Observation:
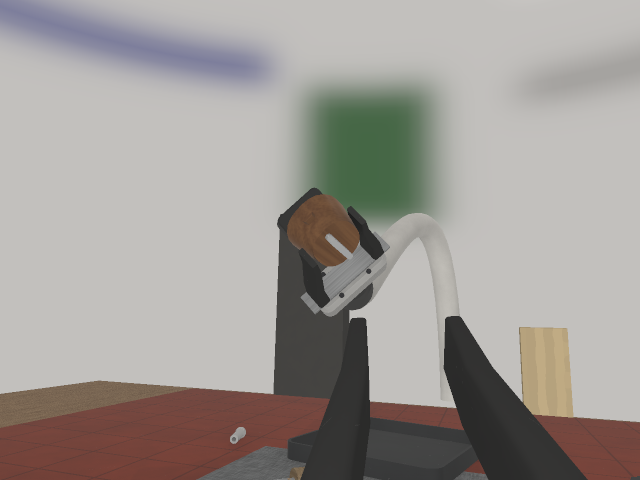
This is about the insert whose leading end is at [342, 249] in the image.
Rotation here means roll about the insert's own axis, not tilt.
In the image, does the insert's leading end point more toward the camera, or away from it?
toward

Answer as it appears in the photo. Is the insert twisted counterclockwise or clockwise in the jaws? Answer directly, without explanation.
counterclockwise

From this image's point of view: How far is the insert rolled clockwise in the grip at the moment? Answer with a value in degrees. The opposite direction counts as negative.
-10

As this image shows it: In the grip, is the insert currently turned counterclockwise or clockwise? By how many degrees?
counterclockwise, 10 degrees
